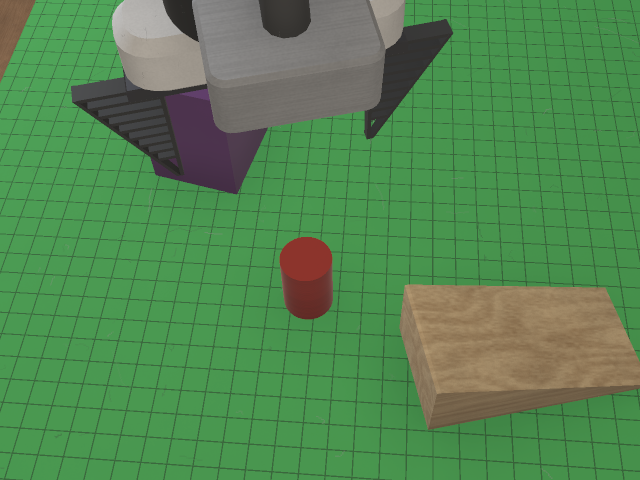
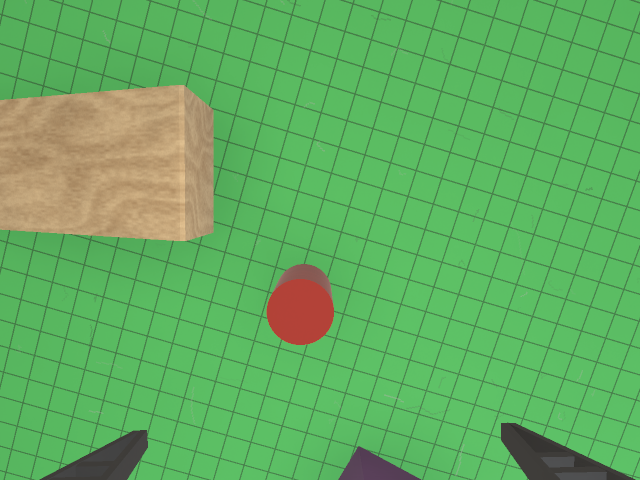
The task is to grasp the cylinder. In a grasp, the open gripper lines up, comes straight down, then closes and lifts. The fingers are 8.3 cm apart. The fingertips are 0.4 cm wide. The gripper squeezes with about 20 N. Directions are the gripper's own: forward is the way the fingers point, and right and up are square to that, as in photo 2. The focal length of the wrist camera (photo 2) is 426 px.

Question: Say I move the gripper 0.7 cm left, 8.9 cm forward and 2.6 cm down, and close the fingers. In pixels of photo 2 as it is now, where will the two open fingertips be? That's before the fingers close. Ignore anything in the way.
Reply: (214, 382) and (399, 378)

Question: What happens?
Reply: The fingers miss it, and close on air.
